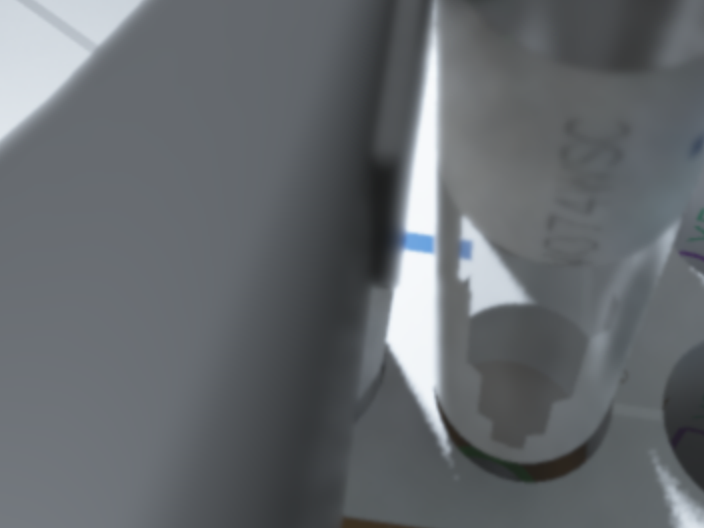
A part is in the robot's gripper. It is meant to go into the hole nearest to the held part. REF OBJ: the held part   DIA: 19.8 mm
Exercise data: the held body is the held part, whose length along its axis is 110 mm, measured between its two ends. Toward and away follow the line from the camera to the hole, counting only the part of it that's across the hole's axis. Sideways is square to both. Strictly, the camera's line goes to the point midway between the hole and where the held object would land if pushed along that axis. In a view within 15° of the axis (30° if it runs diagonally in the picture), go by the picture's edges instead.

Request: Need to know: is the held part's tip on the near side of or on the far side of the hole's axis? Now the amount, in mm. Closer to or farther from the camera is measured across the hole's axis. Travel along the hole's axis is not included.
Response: near side, 0.3 mm

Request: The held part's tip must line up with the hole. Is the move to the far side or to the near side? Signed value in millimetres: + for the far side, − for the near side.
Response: 0.3

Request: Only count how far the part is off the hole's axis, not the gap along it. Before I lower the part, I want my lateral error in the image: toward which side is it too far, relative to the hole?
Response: The left.

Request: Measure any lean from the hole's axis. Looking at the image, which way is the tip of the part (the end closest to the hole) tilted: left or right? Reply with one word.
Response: right

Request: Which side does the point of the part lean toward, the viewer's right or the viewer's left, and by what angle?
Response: The viewer's right, 3°

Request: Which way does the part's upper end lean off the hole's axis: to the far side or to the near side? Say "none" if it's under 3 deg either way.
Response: near side

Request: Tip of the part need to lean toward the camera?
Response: Yes

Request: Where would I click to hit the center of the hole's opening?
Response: x=523, y=388

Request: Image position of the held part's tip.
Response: x=523, y=368

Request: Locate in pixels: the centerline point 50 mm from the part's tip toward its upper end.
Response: x=561, y=167

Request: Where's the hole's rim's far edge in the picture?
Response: x=551, y=309

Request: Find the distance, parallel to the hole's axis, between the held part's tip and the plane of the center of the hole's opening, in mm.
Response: 5.2 mm

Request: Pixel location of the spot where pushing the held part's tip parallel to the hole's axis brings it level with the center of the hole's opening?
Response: x=516, y=388

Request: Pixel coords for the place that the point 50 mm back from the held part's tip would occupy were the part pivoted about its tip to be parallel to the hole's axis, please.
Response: x=613, y=110
